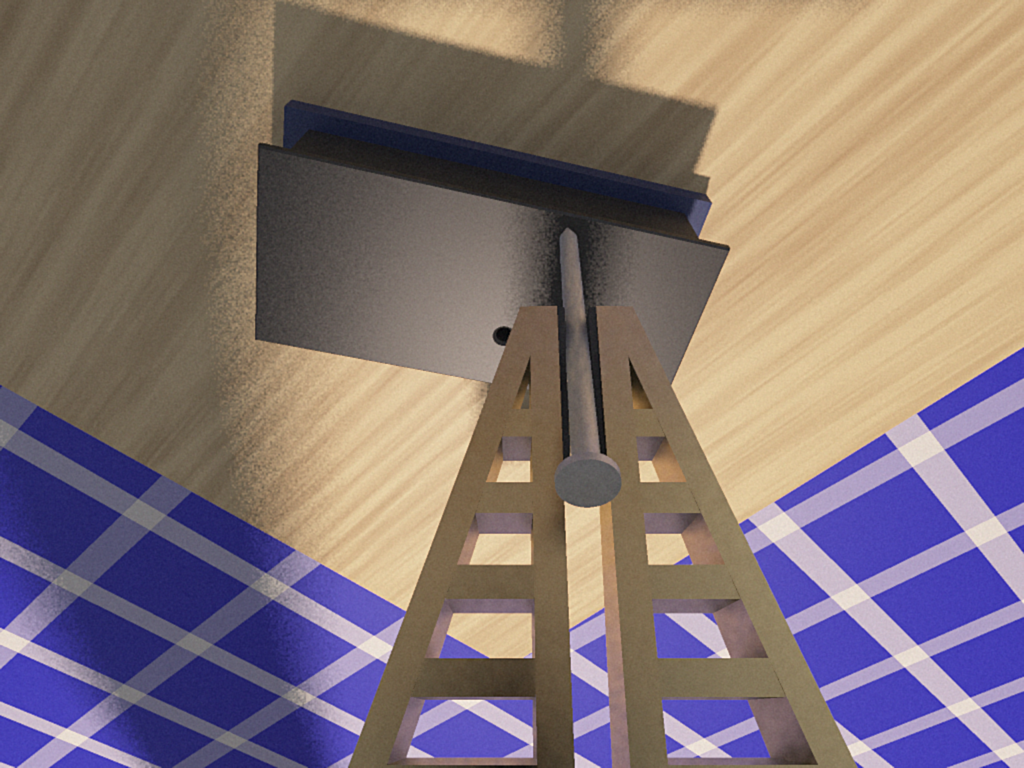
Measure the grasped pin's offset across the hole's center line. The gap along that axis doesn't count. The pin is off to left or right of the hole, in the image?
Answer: Right
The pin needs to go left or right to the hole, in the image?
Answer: Left
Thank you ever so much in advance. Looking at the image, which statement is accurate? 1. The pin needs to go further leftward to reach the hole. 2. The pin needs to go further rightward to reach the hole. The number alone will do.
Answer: 1
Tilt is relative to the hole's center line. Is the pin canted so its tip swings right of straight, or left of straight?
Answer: Right
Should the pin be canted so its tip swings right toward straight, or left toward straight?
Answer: Left
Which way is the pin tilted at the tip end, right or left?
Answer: Right
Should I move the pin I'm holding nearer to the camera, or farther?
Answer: I should move it farther.
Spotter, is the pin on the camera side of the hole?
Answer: Yes
